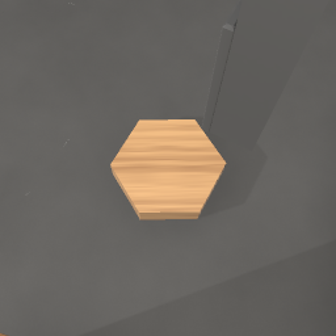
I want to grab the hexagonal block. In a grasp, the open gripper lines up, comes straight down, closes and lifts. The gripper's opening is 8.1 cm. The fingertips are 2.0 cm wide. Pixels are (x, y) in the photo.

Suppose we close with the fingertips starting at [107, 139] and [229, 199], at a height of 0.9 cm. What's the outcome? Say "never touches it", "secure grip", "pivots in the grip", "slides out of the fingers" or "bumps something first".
secure grip
